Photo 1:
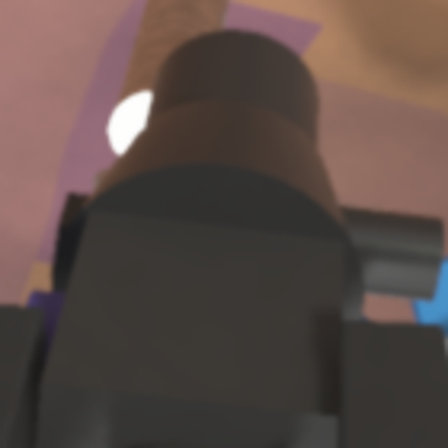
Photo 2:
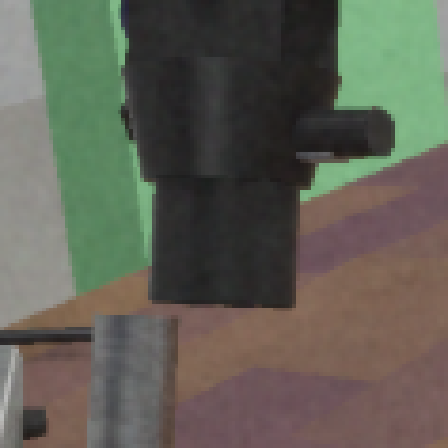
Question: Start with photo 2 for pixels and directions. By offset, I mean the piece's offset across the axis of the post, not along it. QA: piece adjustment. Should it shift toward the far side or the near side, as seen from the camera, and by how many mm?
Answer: Near side, 1.3 mm
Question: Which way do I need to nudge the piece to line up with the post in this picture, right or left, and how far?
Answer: Left, 8.6 mm
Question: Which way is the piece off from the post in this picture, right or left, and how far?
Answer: Right, 8.6 mm
